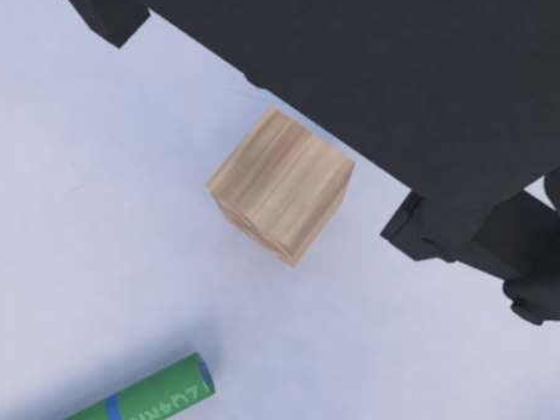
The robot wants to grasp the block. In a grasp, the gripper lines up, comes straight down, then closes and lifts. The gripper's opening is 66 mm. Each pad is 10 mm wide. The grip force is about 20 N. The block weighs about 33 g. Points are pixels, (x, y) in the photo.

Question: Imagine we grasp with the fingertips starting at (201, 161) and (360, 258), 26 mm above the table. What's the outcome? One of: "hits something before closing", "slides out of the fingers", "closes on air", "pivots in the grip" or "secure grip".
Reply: secure grip
